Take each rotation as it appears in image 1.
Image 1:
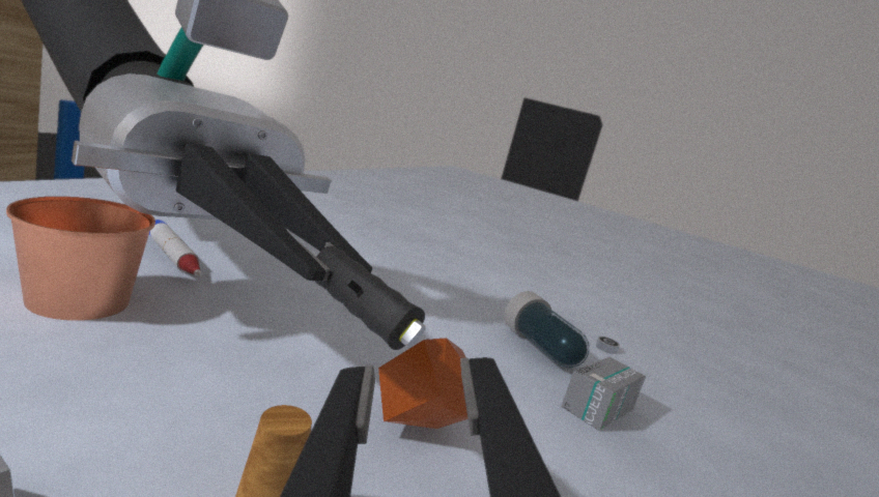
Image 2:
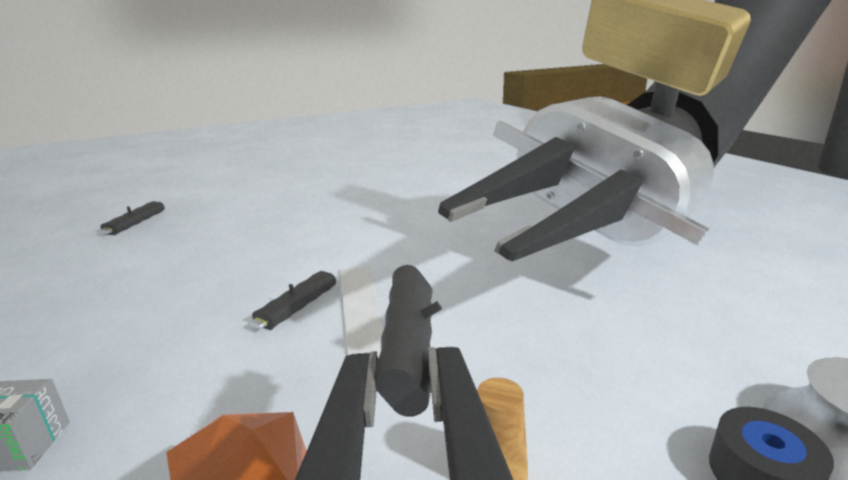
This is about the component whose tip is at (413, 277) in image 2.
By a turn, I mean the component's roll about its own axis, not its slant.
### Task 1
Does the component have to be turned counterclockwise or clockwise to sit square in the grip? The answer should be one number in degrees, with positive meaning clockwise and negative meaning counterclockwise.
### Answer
-31.7

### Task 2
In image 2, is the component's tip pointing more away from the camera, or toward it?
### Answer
away

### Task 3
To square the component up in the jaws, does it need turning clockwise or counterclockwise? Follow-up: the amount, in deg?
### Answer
counterclockwise, 31.7°

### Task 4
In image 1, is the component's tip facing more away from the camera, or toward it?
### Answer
toward
